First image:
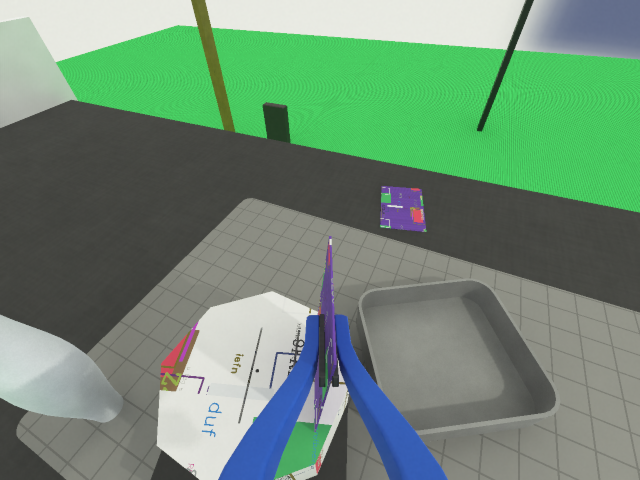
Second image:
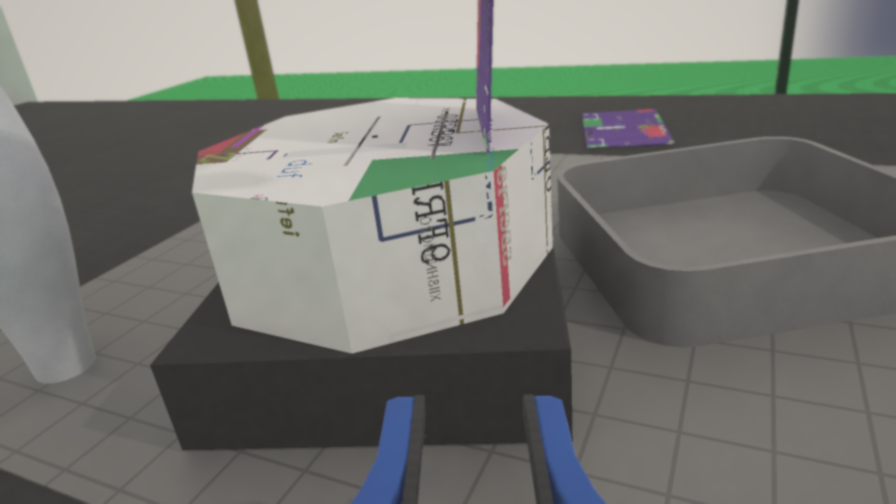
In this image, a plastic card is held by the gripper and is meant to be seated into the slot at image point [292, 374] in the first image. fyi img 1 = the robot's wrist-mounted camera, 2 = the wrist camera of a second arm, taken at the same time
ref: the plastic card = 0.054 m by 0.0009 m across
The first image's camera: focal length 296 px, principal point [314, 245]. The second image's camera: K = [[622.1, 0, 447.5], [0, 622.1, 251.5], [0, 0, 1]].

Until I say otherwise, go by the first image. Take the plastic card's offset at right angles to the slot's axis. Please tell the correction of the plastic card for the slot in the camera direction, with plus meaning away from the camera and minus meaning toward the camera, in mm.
+3.9 mm

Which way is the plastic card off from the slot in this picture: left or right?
right

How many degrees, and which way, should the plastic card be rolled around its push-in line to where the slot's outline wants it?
5° clockwise.

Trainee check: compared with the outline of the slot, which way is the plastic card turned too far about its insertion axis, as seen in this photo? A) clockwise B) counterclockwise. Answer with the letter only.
B

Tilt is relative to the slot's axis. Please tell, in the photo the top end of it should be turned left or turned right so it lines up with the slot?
left

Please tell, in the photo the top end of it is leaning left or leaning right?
right

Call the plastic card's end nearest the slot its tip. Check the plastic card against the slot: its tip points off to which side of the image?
Left
